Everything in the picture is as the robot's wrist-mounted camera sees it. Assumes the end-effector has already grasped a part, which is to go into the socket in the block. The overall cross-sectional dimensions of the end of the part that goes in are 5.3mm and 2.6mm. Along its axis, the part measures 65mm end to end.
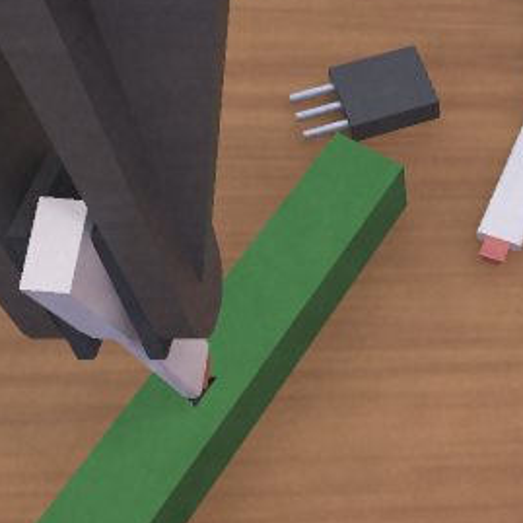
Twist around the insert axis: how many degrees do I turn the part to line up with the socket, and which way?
25°, clockwise
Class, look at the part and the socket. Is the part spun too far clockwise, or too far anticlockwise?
anticlockwise
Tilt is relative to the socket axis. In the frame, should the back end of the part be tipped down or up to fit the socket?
up
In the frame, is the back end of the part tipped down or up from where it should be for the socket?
down
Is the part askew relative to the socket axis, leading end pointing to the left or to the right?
Left
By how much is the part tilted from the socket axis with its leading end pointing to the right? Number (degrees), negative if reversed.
-2
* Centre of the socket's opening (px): (198, 387)
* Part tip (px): (201, 374)
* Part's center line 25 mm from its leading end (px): (161, 339)
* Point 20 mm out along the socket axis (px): (165, 345)
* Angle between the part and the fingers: 26°
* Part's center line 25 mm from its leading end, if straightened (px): (157, 315)
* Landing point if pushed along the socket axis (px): (210, 385)
